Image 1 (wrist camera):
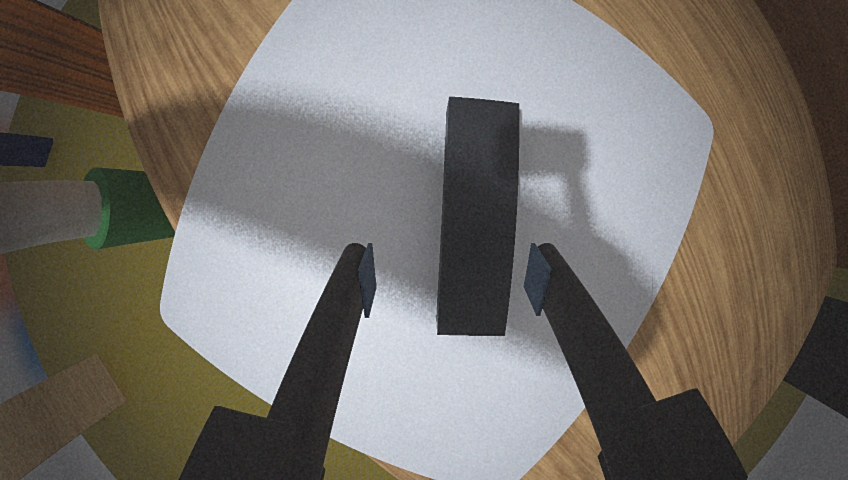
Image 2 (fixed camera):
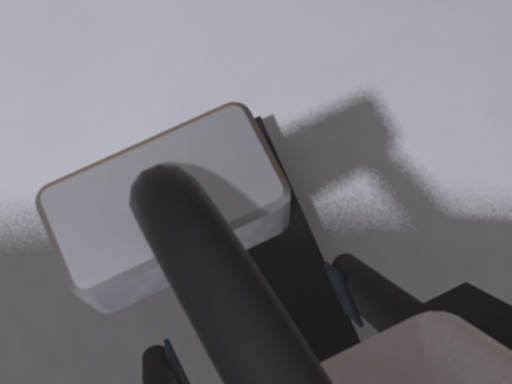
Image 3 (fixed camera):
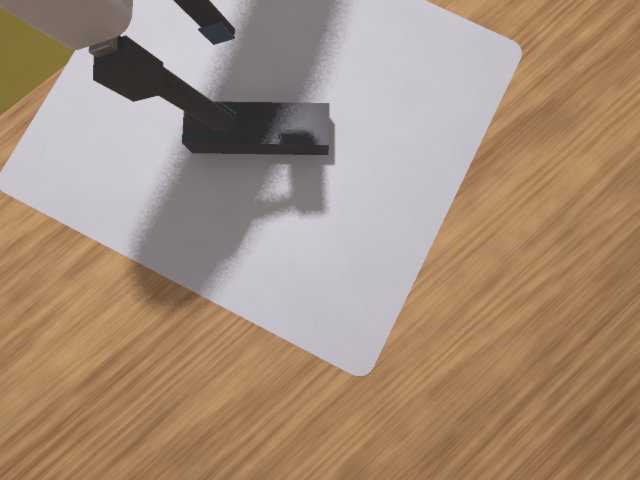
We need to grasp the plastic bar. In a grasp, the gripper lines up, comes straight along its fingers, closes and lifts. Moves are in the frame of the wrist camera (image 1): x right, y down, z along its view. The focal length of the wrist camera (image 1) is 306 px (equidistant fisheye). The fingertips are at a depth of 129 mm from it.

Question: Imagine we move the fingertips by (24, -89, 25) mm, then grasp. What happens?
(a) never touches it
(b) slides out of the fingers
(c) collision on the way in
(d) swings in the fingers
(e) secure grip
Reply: a

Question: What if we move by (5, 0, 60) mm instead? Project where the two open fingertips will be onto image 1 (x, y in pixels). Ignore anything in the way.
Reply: (398, 257) and (503, 257)

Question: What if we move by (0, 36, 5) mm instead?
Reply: (378, 341) and (520, 339)

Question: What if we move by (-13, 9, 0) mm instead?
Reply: (346, 285) and (498, 285)

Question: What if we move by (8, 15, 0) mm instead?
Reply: (392, 300) and (541, 297)
